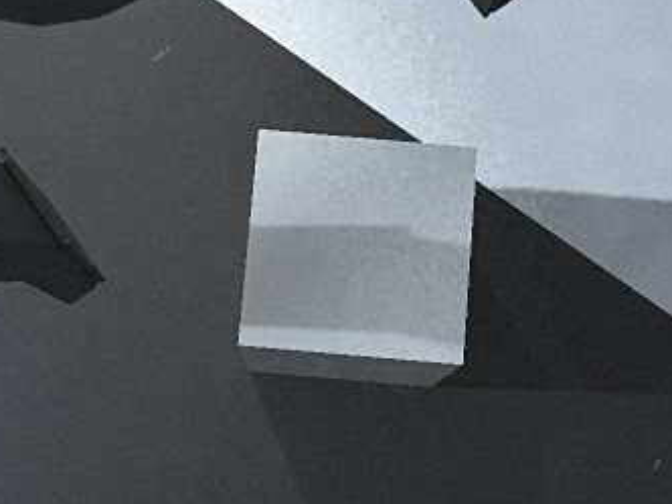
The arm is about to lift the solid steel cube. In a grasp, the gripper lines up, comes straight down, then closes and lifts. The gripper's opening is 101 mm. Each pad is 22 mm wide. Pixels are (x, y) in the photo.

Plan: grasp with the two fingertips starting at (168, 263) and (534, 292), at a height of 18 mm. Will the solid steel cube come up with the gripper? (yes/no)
yes
